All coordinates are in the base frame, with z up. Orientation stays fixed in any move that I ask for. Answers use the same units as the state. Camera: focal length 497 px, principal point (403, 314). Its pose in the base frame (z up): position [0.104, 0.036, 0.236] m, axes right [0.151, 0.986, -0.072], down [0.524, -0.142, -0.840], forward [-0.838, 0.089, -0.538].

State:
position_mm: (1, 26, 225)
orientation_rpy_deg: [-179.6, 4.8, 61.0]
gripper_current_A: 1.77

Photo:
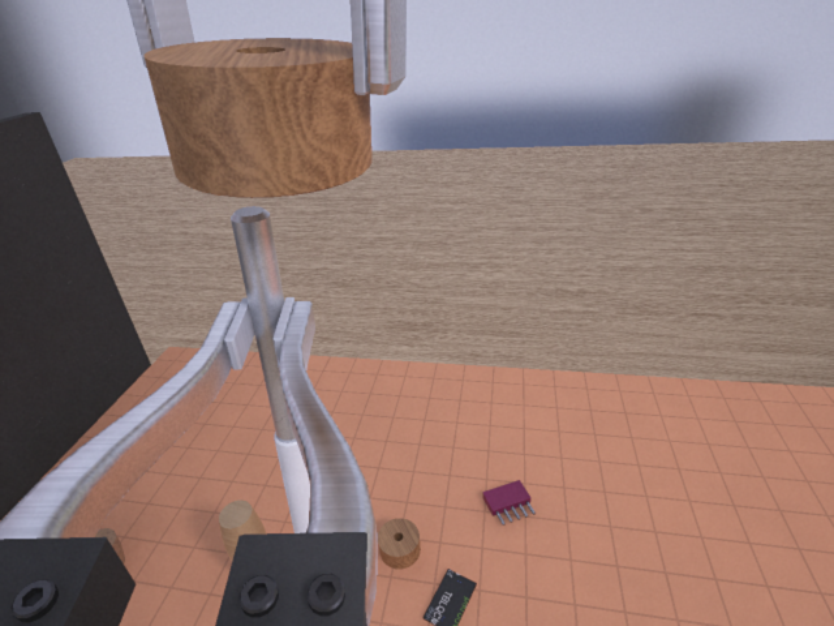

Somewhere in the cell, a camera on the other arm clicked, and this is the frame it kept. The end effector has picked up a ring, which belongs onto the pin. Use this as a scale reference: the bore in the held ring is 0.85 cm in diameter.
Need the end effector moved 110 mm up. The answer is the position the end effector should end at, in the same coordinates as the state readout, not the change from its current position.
(1, 26, 335)
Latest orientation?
[-179.6, 4.8, 61.0]
